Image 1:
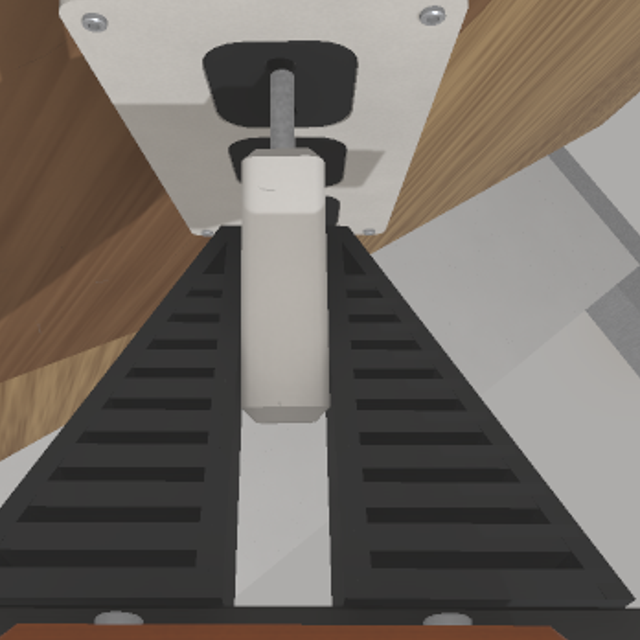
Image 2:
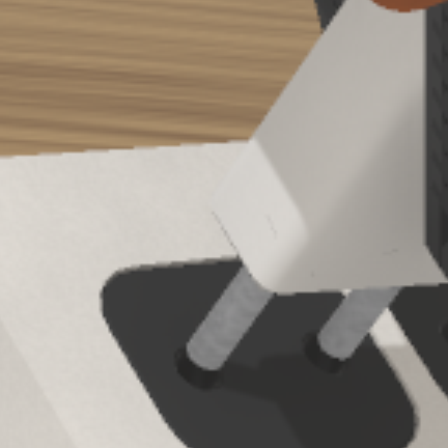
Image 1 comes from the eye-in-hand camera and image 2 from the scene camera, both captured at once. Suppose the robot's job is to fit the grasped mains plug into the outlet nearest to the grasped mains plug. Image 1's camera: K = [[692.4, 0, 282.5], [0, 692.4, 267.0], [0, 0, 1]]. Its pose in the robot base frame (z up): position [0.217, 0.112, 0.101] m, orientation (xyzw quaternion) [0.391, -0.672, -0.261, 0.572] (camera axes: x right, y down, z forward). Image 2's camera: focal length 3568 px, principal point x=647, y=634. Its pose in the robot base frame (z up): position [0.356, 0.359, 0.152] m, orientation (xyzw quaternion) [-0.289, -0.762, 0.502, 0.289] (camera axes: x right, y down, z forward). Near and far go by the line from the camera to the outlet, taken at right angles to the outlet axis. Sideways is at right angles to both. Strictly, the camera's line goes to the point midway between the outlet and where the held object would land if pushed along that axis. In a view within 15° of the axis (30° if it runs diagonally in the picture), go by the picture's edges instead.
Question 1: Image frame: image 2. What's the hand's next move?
Roll the grasped mains plug 2 deg counterclockwise, as seen from its rear end. Then push it straight in.
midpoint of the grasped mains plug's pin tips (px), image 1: x=282, y=97
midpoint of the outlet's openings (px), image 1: x=282, y=90
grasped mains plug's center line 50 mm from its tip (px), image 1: x=284, y=346
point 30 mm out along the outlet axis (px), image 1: x=281, y=234
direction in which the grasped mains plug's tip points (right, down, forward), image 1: [-0.01, -0.97, 0.22]
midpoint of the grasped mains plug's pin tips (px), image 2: x=268, y=352
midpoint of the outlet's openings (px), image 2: x=263, y=360
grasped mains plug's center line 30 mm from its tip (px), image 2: x=401, y=171
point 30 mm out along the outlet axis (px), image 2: x=397, y=183
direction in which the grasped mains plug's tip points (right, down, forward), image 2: [-0.53, 0.59, 0.61]
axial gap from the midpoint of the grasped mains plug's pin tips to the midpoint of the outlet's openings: 0.15 cm
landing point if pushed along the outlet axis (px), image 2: x=262, y=360
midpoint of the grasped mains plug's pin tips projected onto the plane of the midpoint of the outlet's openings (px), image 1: x=282, y=90
